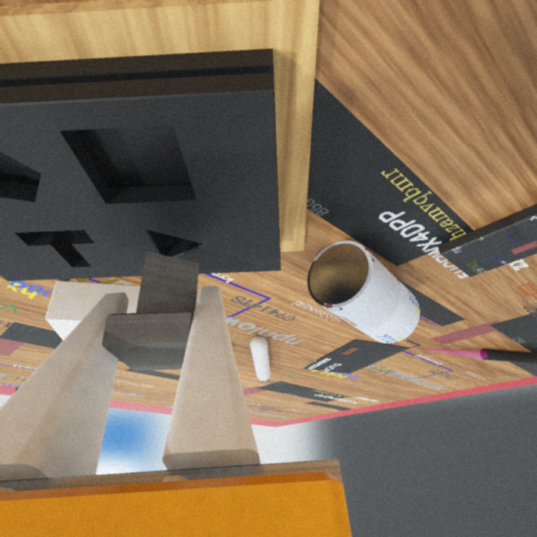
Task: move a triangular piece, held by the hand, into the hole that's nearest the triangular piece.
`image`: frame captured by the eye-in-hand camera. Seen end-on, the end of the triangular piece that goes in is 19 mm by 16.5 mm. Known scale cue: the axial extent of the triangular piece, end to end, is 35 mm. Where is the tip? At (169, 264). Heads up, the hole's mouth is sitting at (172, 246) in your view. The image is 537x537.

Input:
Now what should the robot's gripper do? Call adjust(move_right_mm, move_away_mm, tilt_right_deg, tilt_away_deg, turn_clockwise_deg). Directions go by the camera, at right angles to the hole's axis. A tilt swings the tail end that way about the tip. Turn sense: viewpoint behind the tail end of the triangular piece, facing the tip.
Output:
adjust(0.2, -0.1, 0, 0, 0)
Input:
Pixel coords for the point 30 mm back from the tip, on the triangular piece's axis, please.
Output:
(159, 344)
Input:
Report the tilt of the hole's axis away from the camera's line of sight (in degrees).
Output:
58 degrees
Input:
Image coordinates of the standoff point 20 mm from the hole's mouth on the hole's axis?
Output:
(166, 294)
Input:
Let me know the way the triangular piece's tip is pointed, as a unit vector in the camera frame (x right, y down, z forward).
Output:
[-0.02, -0.87, 0.50]
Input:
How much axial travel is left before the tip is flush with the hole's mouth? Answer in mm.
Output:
8 mm
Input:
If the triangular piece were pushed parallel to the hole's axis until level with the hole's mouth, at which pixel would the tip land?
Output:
(171, 246)
